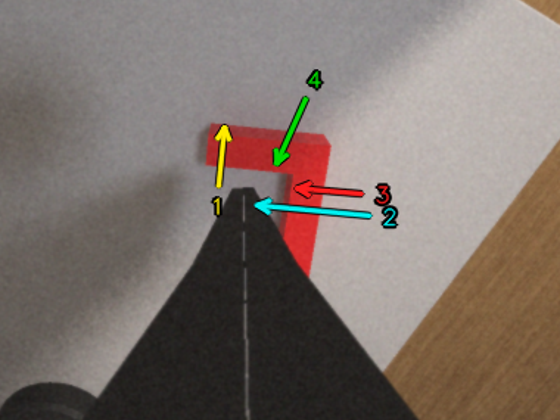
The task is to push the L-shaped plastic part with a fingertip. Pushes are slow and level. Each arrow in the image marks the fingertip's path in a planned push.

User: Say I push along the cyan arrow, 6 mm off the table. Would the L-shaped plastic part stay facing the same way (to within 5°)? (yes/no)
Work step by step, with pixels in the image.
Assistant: The push goes from [369, 215] to [257, 205].
In the image, it goes mostly left.
The center of mass is at [283, 184].
The push's line passes below the center of mass.
Pushing left, below the center of mass, turns it clockwise.
Answer: no
